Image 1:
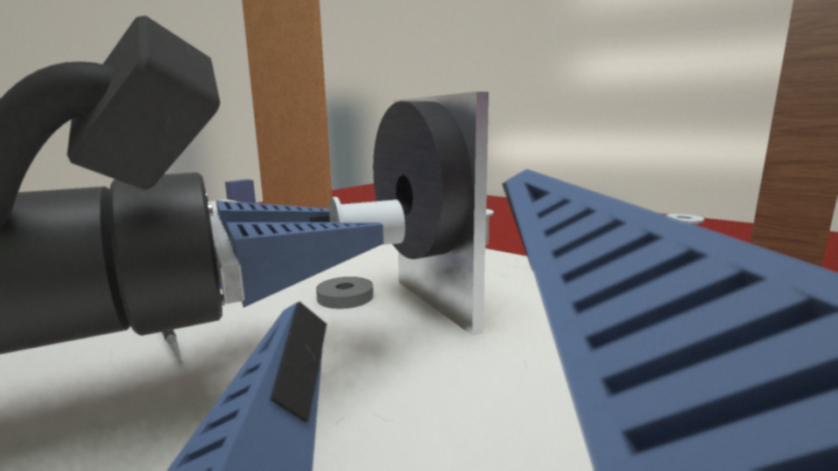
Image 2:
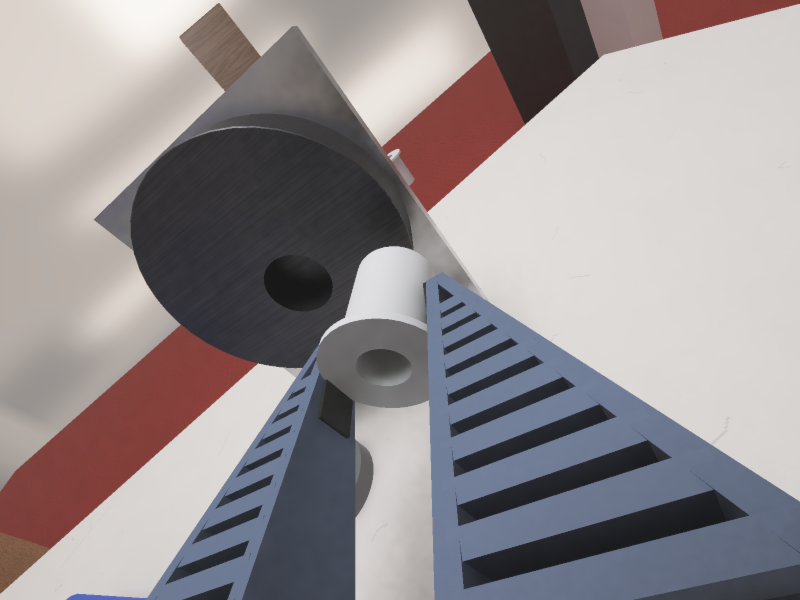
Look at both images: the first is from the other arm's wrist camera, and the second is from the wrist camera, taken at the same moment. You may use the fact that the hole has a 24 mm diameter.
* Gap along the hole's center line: 22 mm
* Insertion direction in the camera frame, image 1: [0.89, -0.13, 0.45]
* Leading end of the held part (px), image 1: [397, 221]
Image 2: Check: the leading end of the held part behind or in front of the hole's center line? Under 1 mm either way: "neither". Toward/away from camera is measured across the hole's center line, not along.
In front
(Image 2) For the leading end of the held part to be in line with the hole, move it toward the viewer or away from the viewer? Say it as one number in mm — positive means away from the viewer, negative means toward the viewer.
23
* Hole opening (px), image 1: [404, 194]
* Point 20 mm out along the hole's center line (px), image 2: [286, 320]
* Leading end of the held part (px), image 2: [395, 279]
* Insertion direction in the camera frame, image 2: [-0.02, -0.59, 0.81]
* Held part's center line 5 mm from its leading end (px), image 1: [388, 222]
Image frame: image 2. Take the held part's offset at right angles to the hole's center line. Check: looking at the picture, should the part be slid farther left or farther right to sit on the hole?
Farther left
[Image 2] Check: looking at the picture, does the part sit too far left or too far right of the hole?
Too far right
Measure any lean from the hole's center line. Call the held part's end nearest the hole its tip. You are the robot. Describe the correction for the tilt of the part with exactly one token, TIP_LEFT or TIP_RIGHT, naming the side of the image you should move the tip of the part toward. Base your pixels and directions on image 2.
TIP_LEFT
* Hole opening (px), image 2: [298, 284]
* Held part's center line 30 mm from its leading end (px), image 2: [384, 360]
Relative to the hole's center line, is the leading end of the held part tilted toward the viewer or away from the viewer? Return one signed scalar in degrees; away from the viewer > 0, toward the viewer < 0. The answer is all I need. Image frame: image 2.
-5
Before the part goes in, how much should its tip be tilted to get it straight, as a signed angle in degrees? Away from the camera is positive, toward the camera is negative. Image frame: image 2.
+5°
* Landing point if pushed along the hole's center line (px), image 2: [395, 243]
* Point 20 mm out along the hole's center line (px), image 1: [373, 197]
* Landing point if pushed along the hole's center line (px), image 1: [434, 216]
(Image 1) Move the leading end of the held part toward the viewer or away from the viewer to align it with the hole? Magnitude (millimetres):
Away, 35 mm
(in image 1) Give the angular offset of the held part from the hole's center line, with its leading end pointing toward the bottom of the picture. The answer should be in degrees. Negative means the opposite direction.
1
